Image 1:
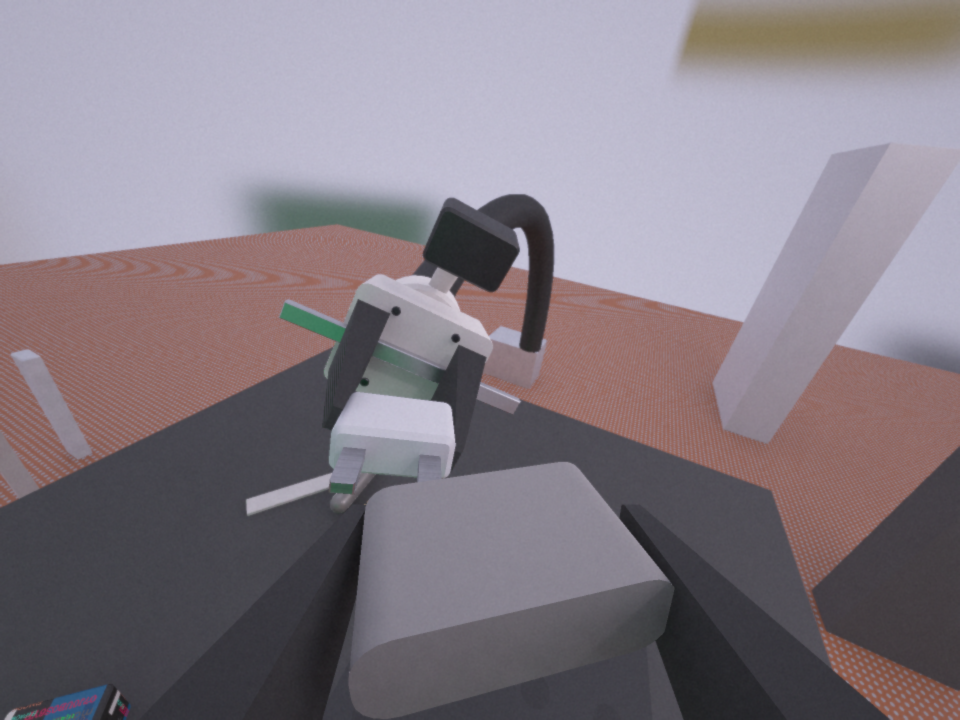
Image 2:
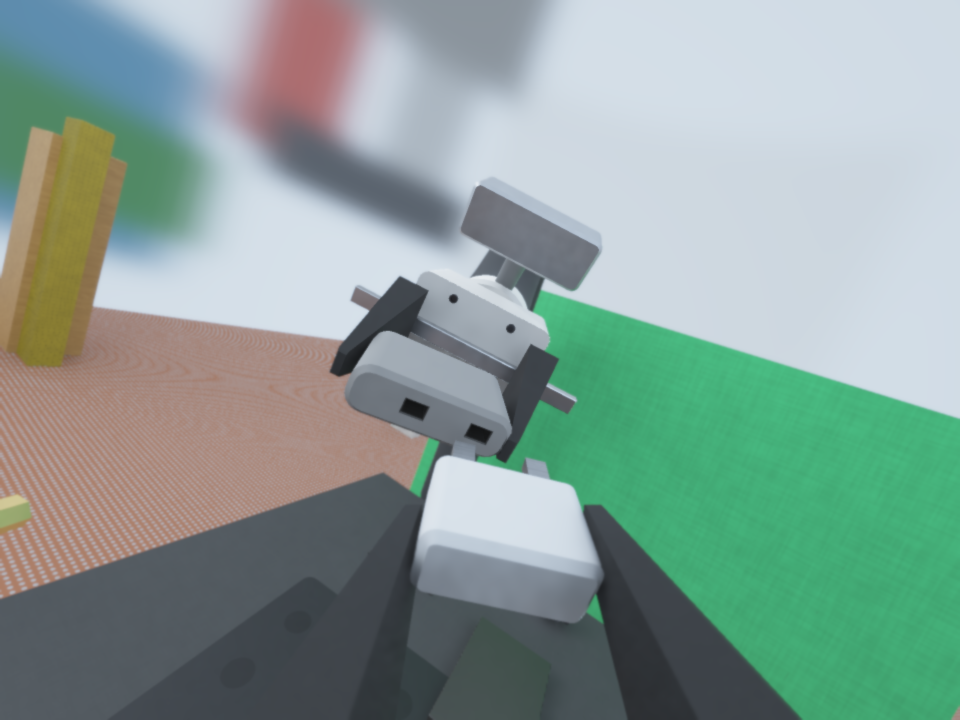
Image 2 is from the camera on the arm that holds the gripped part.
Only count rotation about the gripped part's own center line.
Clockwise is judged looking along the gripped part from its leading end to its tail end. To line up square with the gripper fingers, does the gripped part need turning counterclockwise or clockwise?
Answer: Clockwise

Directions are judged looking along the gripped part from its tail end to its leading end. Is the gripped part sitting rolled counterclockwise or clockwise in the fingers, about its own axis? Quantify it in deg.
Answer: 16 deg clockwise

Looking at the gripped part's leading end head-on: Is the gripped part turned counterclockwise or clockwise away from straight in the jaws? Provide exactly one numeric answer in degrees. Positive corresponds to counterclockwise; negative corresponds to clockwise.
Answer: 16

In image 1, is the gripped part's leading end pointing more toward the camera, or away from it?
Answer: Toward
